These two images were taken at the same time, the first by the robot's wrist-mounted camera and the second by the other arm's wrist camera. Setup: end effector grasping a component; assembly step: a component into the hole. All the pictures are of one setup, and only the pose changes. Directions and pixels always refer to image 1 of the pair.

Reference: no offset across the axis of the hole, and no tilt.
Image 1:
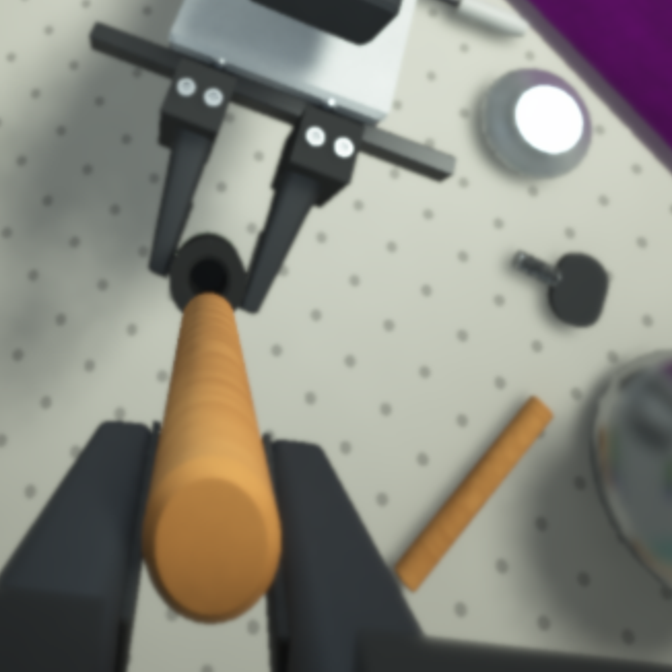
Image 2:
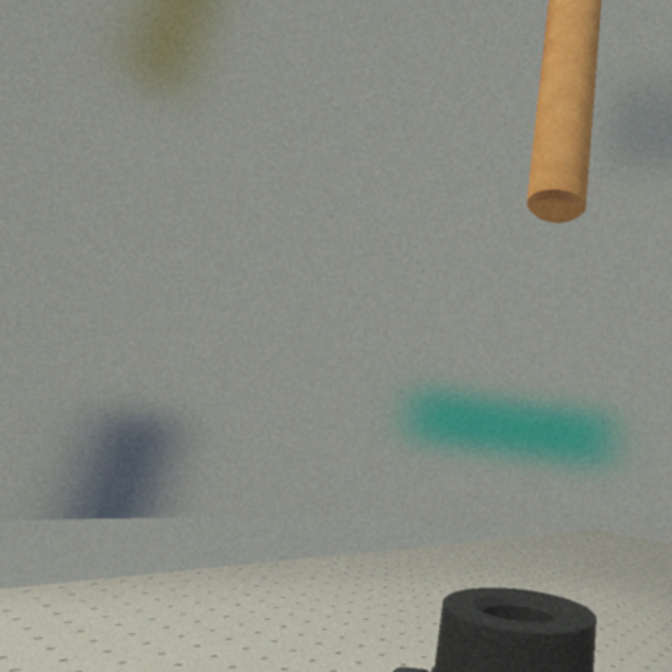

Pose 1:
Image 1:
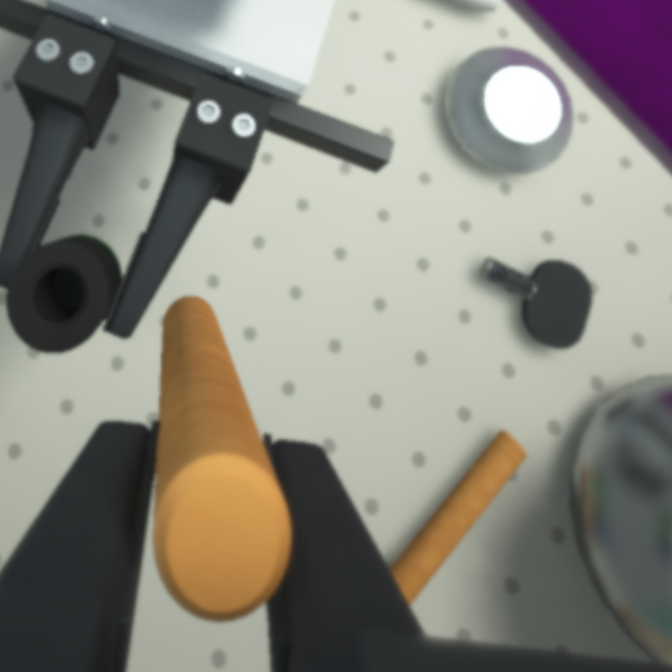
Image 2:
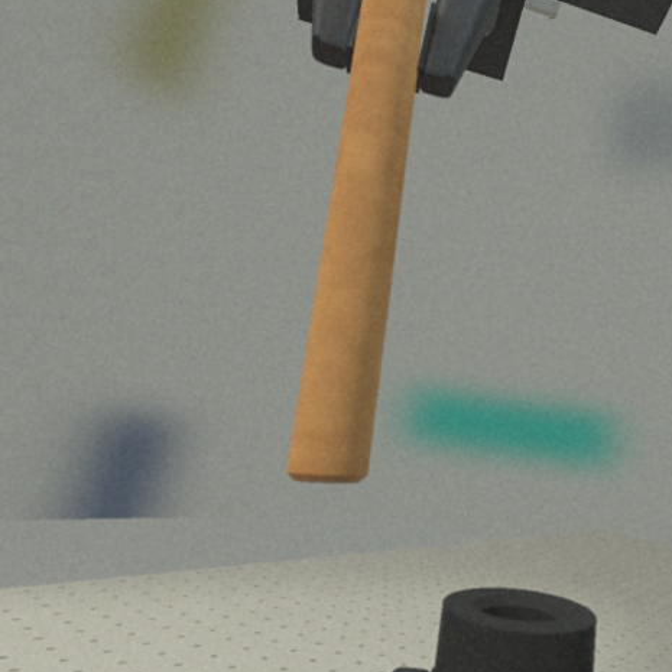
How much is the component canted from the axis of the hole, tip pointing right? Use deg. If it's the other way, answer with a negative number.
-2.8
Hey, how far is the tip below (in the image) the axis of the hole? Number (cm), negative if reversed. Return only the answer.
0.29

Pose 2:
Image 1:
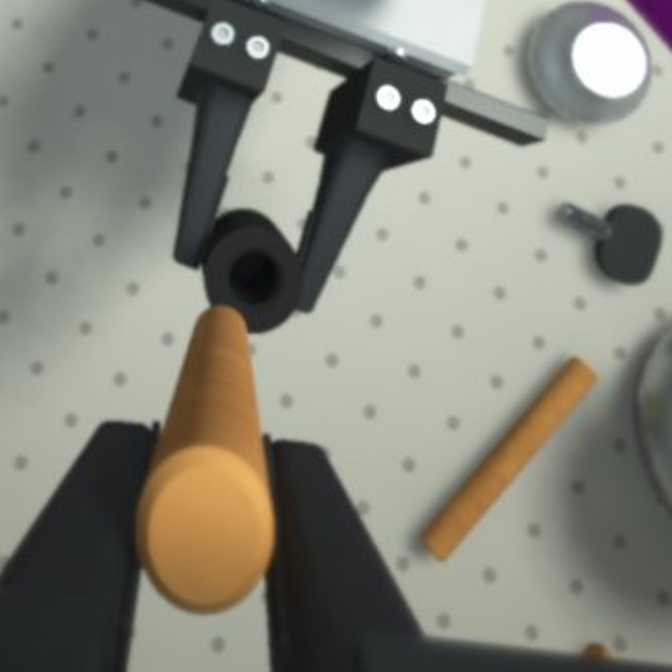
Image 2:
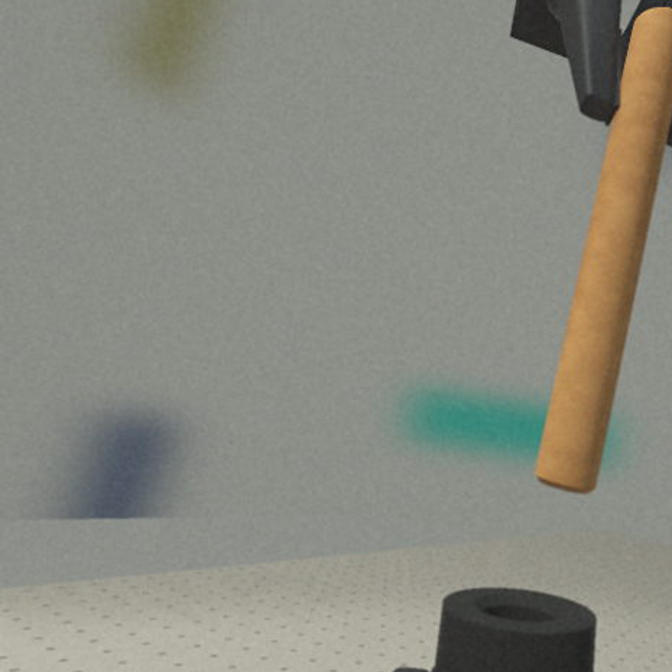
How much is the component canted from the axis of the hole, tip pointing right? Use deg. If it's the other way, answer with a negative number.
1.5
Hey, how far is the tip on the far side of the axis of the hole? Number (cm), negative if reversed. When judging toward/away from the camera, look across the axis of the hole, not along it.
0.26

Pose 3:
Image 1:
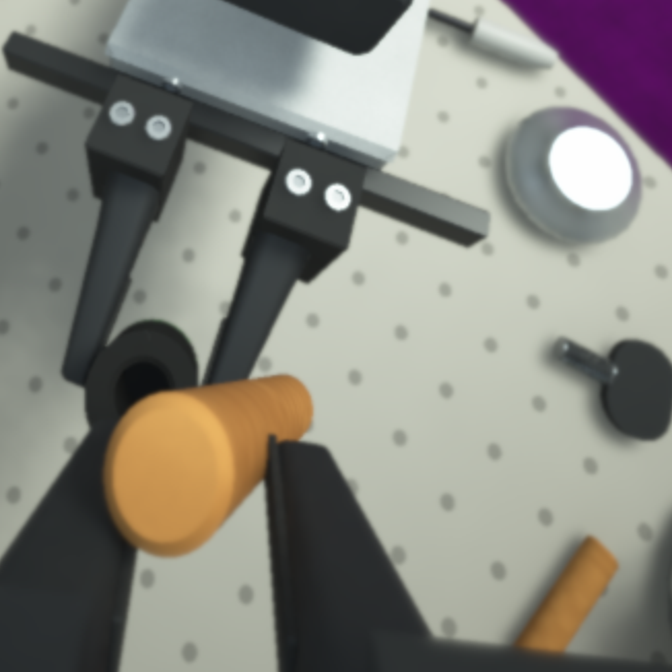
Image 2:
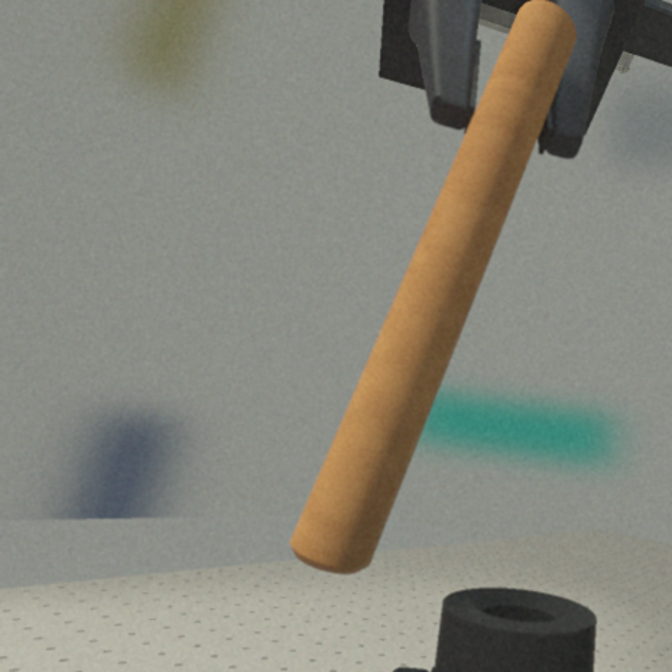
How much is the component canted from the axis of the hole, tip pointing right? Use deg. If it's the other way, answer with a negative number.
12.1
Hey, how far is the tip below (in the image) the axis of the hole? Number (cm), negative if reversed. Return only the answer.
0.11

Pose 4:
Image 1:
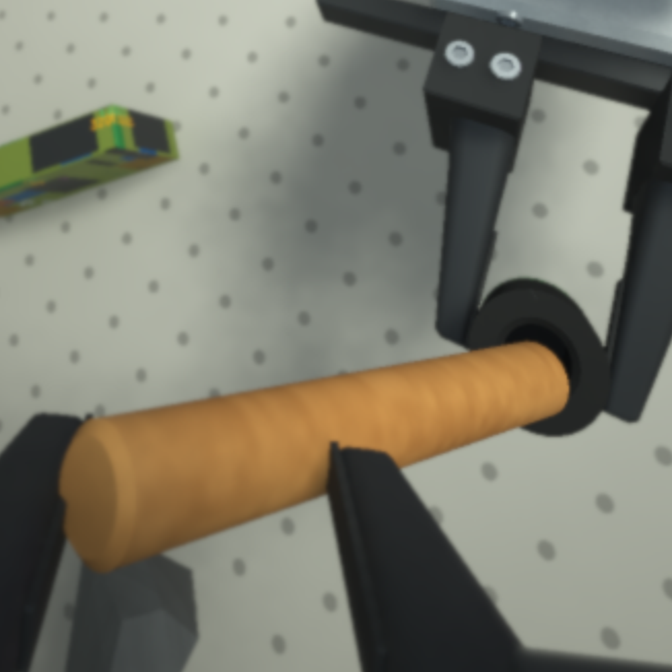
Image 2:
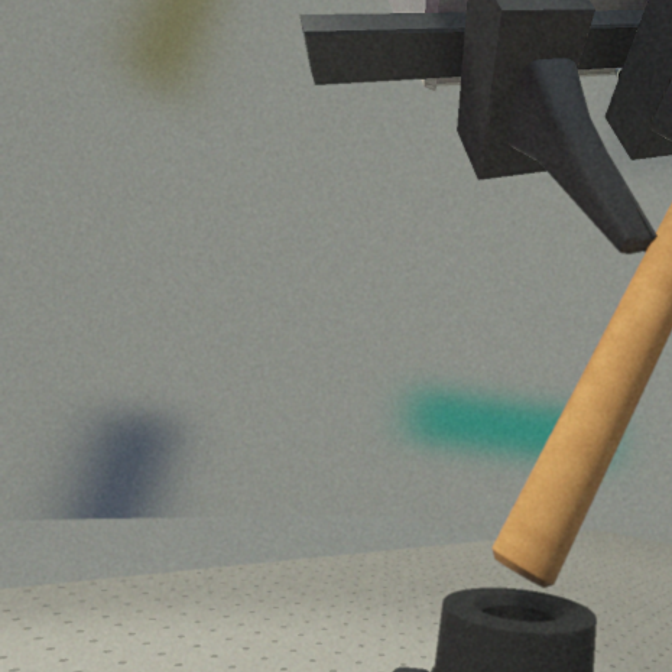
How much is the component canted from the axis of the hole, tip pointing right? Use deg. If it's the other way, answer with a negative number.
23.8
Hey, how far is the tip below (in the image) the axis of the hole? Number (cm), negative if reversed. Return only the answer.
0.16

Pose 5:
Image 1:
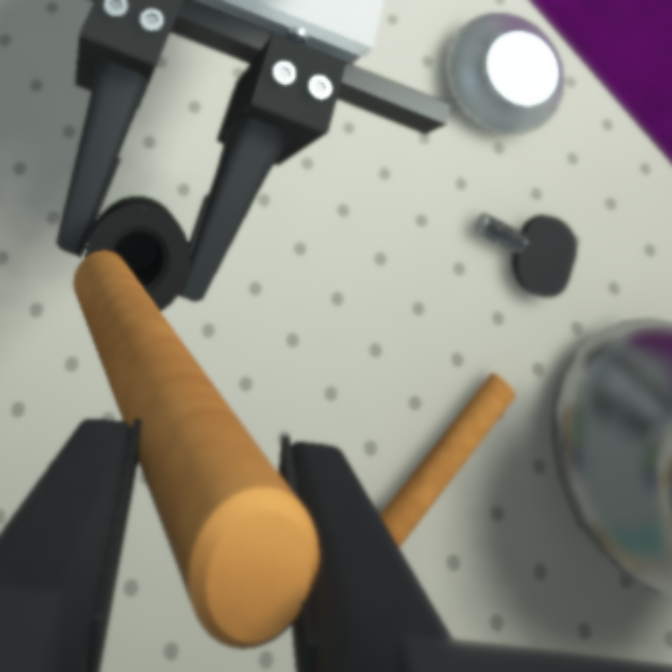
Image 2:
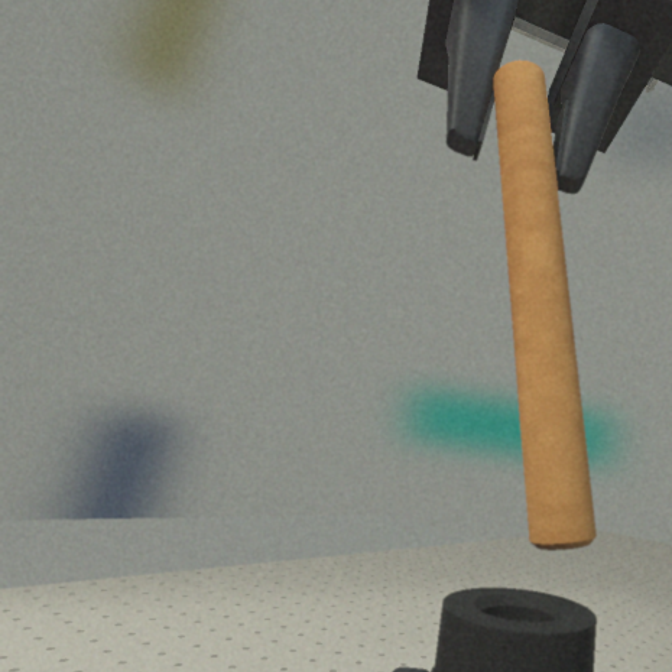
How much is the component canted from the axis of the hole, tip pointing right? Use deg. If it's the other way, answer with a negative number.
-9.5
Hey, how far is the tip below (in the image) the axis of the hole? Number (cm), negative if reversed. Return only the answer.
0.17
